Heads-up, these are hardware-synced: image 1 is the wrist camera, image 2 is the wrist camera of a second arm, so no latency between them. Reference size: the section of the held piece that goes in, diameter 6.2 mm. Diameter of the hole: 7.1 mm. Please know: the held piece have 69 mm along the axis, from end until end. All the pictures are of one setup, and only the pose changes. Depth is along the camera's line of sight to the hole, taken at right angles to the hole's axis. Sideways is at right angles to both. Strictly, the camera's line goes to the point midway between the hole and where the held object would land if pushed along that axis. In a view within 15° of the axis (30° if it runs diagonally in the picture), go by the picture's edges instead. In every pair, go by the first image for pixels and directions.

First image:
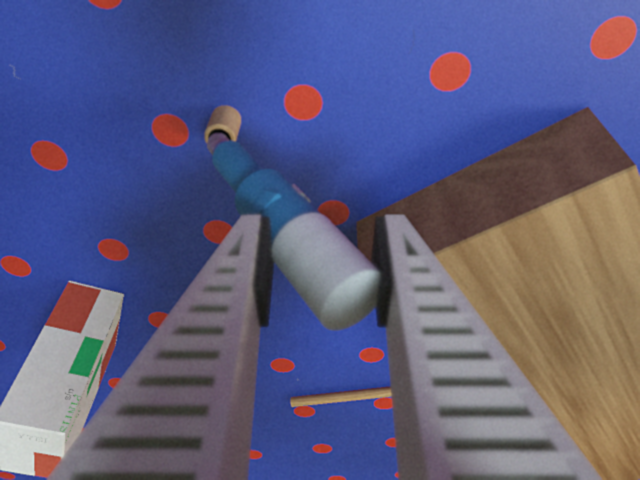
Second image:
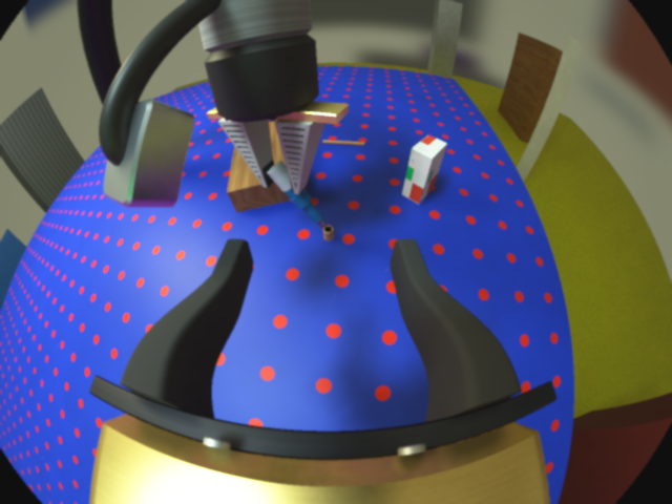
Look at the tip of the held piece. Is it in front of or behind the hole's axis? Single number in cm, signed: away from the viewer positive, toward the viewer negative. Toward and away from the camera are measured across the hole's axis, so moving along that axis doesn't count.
-0.50

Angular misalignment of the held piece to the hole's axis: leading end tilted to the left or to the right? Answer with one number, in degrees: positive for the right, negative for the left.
-29
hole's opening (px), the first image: x=219, y=138
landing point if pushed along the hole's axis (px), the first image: x=221, y=124
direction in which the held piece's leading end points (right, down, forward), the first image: [-0.51, -0.57, 0.64]

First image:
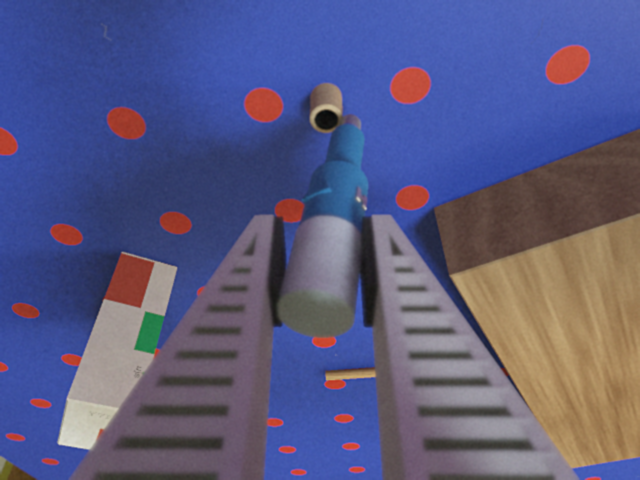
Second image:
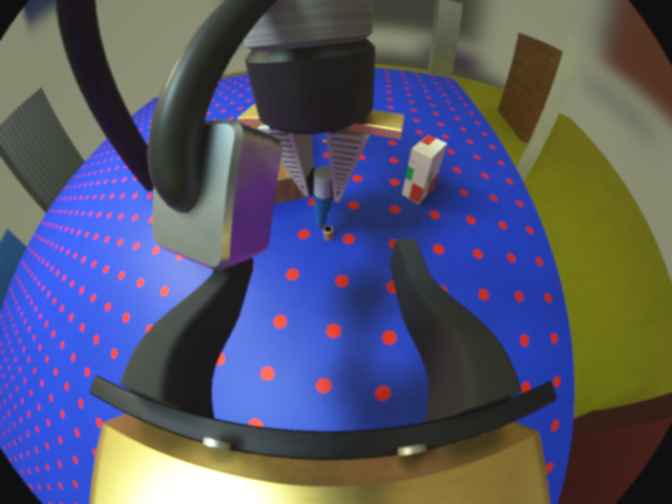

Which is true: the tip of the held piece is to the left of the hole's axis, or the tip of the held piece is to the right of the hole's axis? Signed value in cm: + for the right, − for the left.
0.68

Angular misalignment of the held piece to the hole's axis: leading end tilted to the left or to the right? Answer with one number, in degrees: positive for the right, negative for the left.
8
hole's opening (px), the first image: x=326, y=119
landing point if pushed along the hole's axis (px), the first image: x=350, y=120
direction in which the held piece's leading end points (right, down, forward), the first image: [0.15, -0.69, 0.70]

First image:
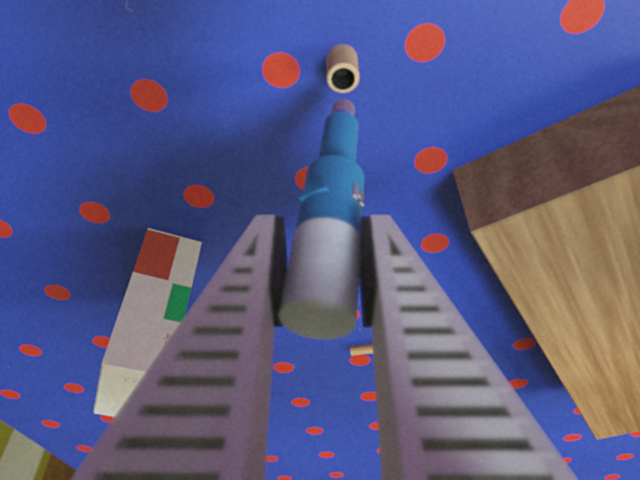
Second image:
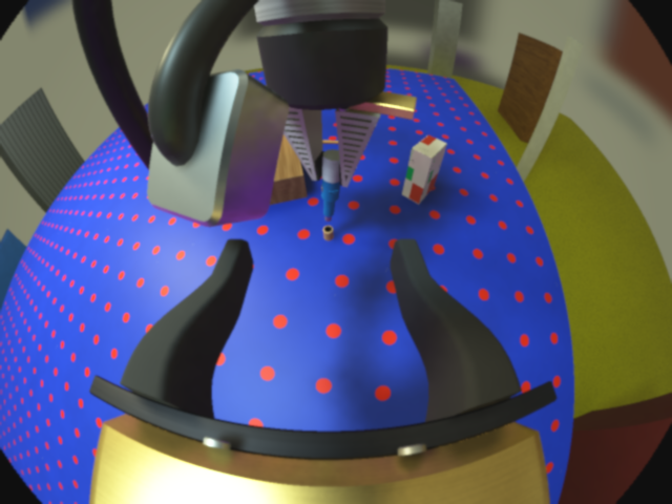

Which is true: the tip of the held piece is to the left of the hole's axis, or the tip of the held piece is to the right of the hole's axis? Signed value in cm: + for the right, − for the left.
-0.03

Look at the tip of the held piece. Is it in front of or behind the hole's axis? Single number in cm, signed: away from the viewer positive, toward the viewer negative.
0.19

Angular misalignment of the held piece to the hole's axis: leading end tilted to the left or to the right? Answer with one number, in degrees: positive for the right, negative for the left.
6
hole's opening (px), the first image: x=343, y=79
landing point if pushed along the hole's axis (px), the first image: x=342, y=84
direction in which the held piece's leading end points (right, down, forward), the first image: [0.11, -0.76, 0.64]

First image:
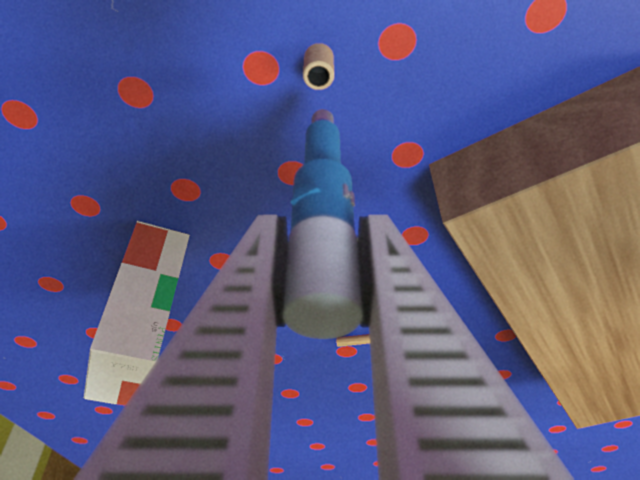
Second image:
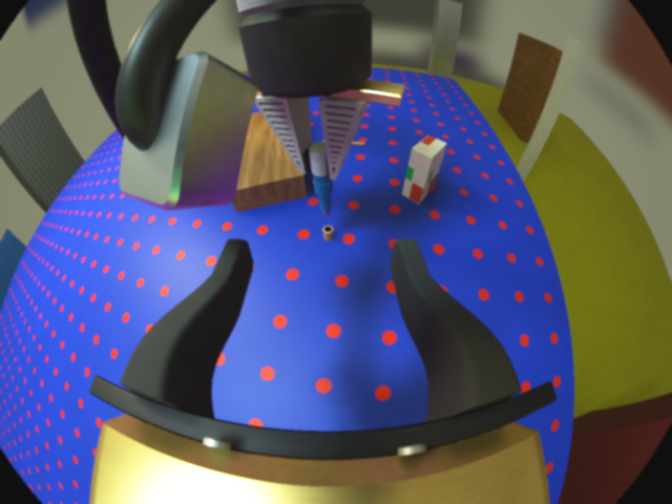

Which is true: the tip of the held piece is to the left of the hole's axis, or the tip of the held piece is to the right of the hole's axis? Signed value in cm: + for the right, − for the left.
0.12

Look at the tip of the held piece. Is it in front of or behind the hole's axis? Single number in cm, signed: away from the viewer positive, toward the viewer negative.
0.24

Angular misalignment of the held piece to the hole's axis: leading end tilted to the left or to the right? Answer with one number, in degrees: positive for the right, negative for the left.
0
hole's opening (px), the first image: x=318, y=76
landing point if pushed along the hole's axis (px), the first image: x=322, y=83
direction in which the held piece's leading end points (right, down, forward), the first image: [0.01, -0.72, 0.69]

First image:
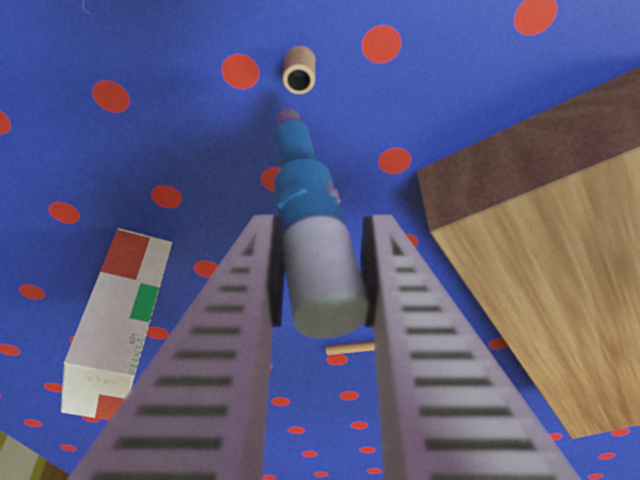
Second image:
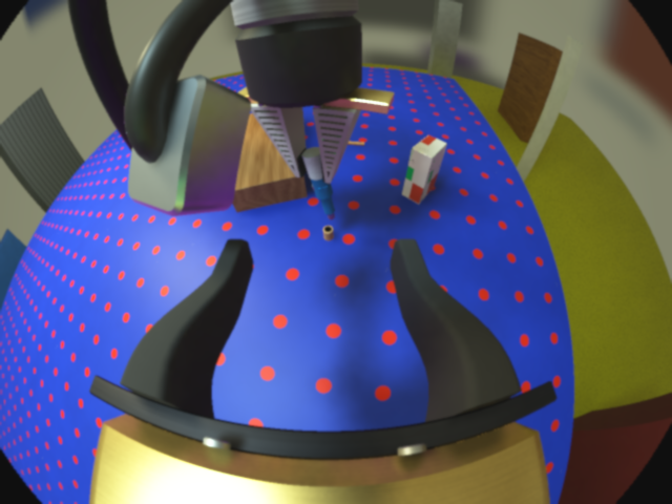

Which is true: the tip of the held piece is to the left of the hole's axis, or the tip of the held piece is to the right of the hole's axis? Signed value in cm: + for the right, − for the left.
-0.23

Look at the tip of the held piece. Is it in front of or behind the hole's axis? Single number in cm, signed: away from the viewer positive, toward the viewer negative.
0.43

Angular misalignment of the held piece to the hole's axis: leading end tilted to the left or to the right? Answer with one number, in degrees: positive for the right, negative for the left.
-10
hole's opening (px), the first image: x=298, y=80
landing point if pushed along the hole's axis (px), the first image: x=289, y=92
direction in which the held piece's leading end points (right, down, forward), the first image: [-0.16, -0.72, 0.68]

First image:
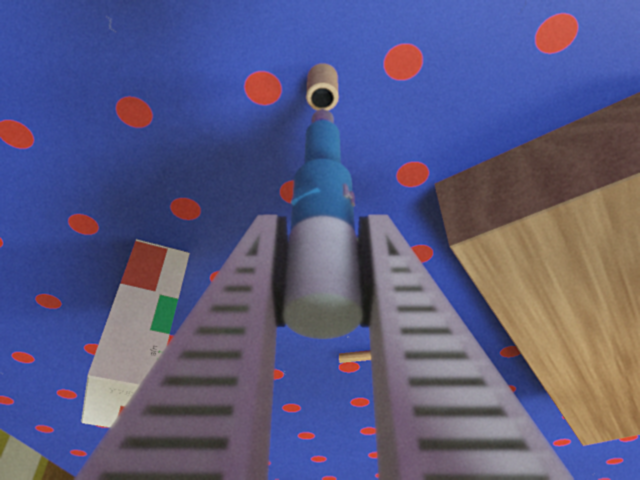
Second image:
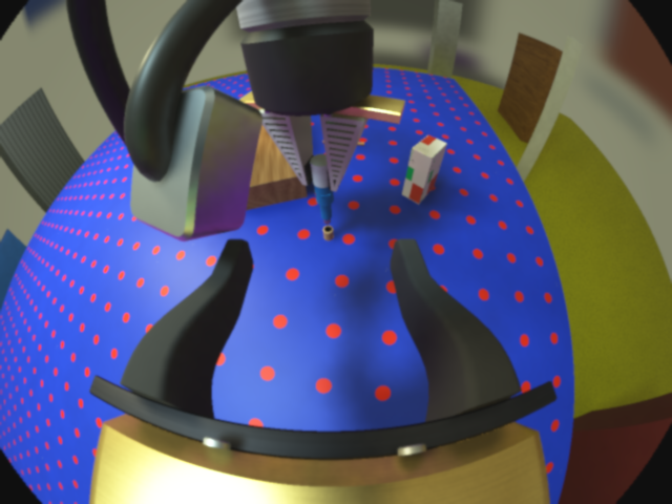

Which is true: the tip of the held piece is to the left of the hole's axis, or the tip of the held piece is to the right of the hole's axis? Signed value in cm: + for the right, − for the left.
0.00

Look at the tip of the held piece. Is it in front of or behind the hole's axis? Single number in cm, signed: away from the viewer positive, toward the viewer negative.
0.00

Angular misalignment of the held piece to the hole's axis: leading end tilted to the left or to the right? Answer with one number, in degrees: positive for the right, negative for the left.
0
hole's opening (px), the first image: x=322, y=98
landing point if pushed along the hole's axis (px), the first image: x=322, y=98
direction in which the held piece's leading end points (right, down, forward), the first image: [0.01, -0.72, 0.69]
